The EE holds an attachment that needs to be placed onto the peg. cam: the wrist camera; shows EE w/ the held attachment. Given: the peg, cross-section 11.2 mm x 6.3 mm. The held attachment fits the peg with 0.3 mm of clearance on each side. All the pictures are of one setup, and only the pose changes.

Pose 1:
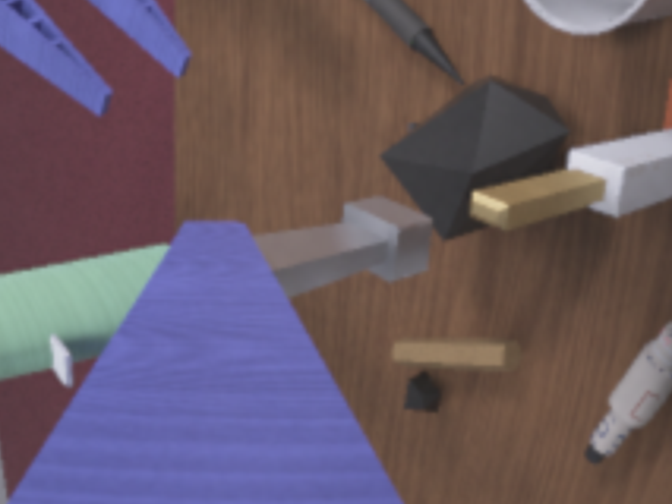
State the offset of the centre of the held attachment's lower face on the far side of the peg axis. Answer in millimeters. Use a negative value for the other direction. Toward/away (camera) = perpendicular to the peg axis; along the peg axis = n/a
0.0

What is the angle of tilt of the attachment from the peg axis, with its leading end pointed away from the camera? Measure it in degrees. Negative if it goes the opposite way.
0.0

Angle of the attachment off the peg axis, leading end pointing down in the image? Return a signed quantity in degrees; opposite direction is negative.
0.0

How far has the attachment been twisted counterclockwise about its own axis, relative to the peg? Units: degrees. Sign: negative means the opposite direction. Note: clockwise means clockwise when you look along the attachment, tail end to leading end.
0.0

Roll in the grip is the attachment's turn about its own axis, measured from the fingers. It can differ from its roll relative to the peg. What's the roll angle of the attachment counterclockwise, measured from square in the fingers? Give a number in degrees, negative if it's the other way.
0.0
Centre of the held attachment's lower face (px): [403, 232]
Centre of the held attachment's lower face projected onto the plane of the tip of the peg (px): [485, 212]
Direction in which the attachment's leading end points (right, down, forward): [0.87, -0.14, 0.47]

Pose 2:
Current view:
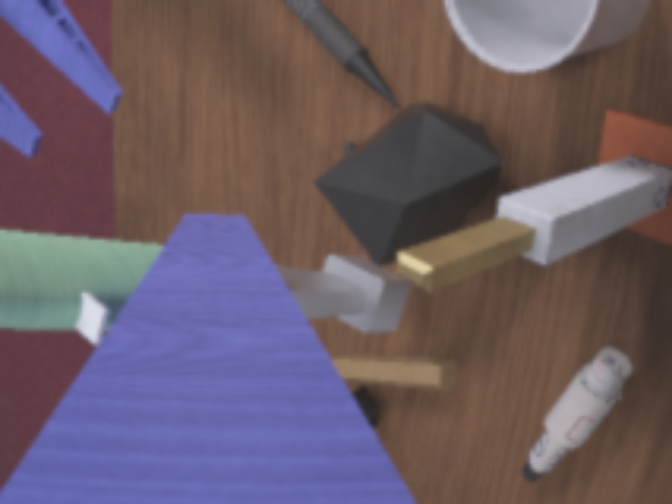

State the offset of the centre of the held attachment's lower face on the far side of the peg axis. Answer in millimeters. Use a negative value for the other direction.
-2.1

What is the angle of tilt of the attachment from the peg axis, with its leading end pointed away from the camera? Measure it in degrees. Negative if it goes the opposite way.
11.6

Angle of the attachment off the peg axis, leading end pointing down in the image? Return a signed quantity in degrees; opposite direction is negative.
13.0

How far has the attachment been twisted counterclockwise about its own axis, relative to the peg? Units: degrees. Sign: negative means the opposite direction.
0.8

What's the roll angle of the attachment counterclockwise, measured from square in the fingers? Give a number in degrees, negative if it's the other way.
-0.5
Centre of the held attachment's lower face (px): [376, 293]
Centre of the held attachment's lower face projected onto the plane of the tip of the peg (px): [418, 278]
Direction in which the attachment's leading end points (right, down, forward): [0.78, 0.12, 0.62]

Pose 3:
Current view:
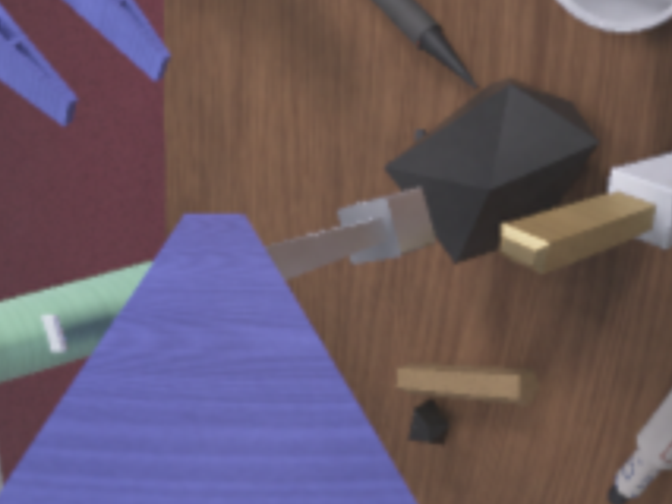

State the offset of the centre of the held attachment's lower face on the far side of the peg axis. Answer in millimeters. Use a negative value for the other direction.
24.7

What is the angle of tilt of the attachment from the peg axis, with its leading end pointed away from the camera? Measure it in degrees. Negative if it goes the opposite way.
-1.7

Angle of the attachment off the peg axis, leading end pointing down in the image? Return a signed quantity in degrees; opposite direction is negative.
-3.4

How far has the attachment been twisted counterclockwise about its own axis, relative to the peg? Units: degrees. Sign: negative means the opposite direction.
27.0

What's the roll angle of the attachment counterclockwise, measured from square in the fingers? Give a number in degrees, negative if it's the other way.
27.1
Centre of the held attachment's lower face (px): [403, 220]
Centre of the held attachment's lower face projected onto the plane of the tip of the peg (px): [418, 217]
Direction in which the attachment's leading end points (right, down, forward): [0.87, -0.21, 0.45]

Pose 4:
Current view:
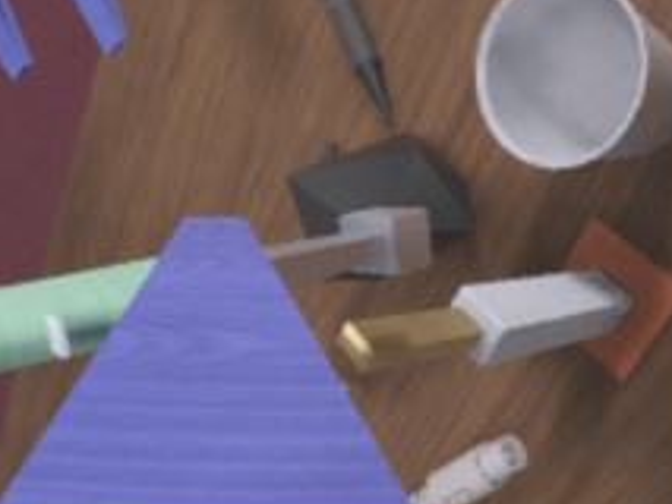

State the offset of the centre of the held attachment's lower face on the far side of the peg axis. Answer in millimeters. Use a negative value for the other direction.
-21.6

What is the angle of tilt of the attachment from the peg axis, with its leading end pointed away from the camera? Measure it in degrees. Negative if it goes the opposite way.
-7.8

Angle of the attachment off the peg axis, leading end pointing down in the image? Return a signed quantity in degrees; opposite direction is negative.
-8.5

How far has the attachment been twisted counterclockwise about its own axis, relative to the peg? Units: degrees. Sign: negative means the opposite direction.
34.4

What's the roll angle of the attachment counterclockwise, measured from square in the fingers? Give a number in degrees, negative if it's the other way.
17.9
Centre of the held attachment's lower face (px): [402, 235]
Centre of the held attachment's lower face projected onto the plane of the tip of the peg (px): [410, 235]
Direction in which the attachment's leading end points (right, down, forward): [0.87, -0.14, 0.47]
